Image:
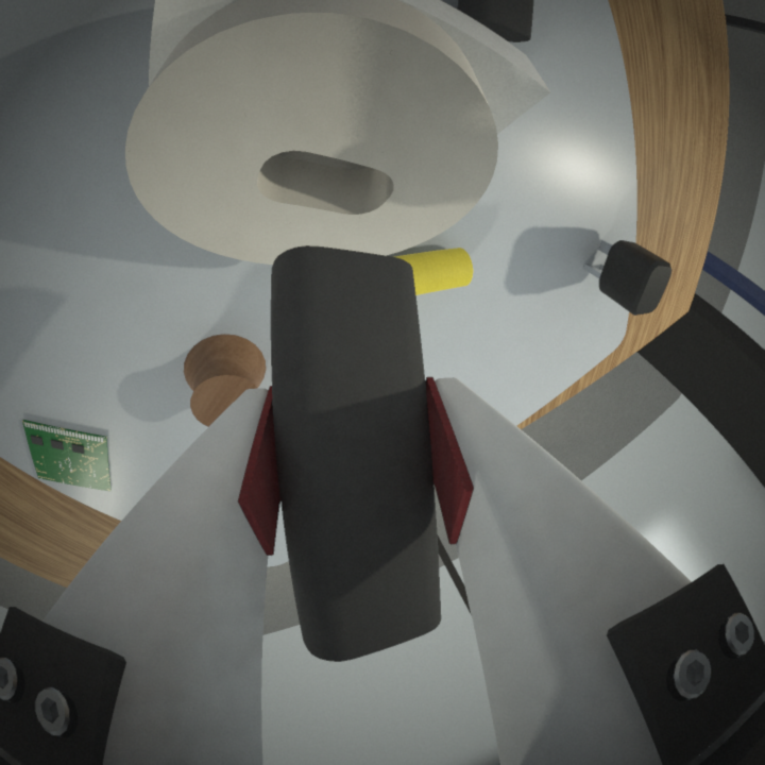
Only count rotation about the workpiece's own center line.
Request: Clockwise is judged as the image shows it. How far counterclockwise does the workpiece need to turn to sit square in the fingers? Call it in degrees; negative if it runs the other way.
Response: 23
